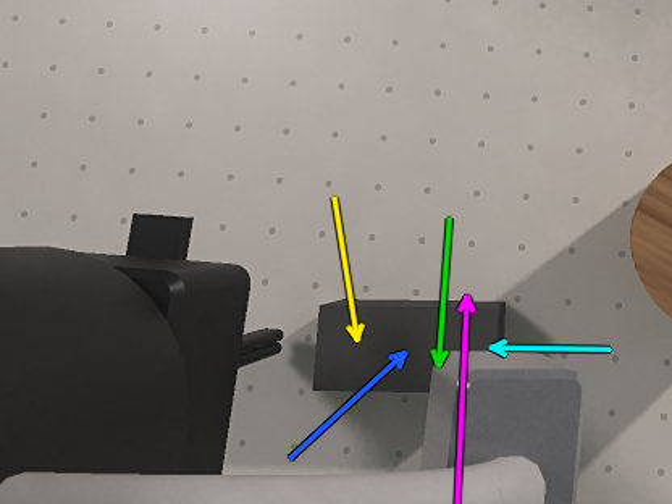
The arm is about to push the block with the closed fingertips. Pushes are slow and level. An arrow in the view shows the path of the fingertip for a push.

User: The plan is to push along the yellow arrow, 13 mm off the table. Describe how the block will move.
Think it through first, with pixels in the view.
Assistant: The push goes from (334, 198) to (357, 339).
In the view, it goes mostly down.
The center of mass is at (414, 343).
The push's line passes left of the center of mass.
Pushing down, left of the center of mass, turns it counterclockwise.
Answer: It slides, and turns counterclockwise by about 25° (seen from above).
